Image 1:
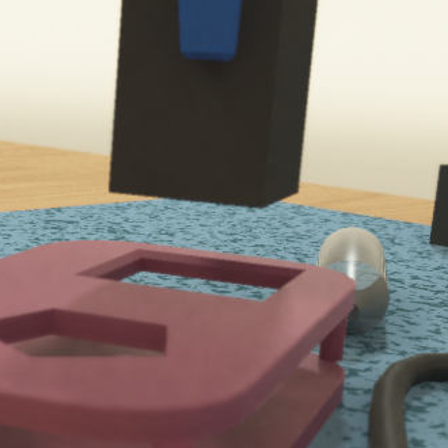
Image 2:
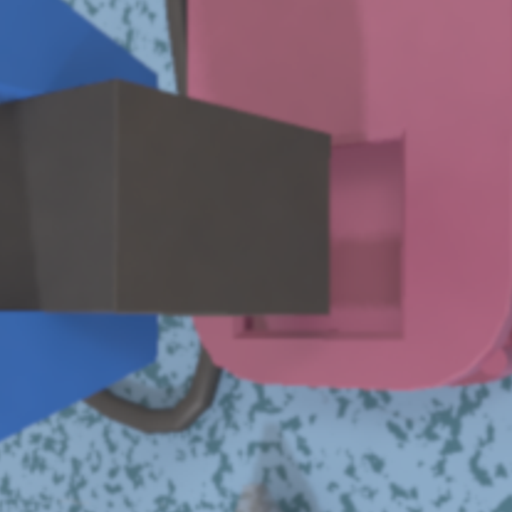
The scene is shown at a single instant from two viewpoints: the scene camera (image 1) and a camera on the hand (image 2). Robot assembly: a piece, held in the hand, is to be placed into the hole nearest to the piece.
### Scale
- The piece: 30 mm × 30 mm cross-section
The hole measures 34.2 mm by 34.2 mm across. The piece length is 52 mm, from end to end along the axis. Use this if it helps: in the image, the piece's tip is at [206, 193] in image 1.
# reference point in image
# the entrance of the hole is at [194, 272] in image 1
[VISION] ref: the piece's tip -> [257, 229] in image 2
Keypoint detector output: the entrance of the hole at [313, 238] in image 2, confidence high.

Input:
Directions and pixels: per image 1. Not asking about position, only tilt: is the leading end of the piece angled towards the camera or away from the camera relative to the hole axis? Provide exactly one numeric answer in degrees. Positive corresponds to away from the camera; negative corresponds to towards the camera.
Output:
0
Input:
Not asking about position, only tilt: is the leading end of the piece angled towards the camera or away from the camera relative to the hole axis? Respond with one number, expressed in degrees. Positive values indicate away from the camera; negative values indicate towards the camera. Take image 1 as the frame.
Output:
0
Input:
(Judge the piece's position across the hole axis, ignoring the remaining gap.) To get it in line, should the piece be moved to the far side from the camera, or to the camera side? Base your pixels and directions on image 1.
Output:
To the far side from the camera, 0.8 mm.
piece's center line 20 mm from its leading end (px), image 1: [215, 90]
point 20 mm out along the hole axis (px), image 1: [202, 173]
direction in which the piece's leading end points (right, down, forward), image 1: [-0.05, 0.97, 0.24]
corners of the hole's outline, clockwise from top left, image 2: [239, 156], [397, 135], [396, 331], [239, 330]
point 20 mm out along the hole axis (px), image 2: [249, 230]
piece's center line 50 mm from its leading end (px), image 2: [46, 204]
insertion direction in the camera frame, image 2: [0.66, 0.00, 0.75]
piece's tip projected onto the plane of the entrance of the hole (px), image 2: [308, 236]
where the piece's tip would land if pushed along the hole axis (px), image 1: [199, 273]
